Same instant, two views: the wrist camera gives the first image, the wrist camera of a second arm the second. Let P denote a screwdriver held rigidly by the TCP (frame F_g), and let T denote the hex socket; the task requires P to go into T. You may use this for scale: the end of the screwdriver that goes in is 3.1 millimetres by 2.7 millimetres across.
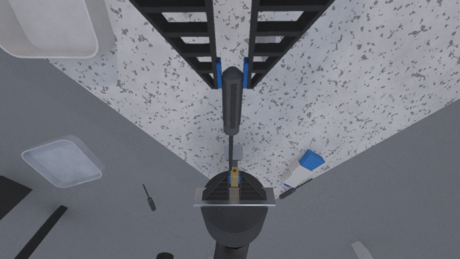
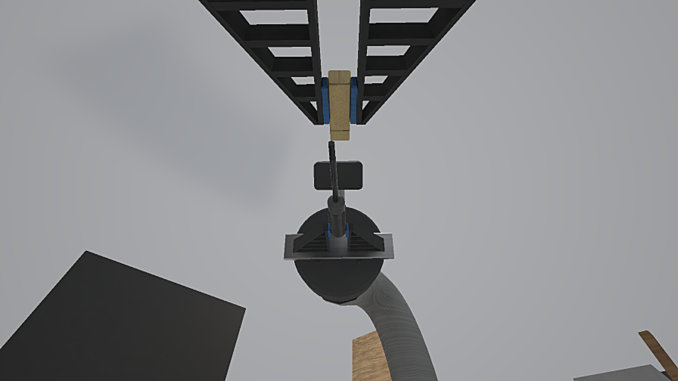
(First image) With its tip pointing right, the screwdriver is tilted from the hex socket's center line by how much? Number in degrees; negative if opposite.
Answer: -1
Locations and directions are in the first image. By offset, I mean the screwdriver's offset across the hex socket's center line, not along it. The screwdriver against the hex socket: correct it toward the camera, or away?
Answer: away
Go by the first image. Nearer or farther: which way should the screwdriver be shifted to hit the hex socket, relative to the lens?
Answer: Farther
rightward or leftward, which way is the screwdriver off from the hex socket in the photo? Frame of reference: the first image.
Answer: leftward
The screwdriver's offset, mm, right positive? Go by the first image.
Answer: -3.7 mm
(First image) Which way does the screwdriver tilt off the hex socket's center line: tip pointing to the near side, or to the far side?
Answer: Far side
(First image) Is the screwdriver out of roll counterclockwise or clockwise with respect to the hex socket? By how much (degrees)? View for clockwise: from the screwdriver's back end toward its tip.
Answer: Hard to tell from this view: somewhere between 31 degrees clockwise and 11 degrees counterclockwise. A closer look or another angle would help.
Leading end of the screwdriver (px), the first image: (230, 169)
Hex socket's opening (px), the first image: (234, 170)
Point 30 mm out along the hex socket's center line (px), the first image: (234, 150)
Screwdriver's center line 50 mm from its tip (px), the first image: (231, 130)
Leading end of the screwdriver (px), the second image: (331, 142)
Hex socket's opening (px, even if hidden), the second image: (339, 133)
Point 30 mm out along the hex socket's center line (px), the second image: (340, 180)
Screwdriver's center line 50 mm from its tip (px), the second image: (336, 201)
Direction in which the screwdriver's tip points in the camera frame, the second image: [-0.03, -0.54, -0.84]
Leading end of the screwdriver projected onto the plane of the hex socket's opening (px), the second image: (330, 122)
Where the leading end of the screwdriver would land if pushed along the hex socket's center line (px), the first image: (230, 176)
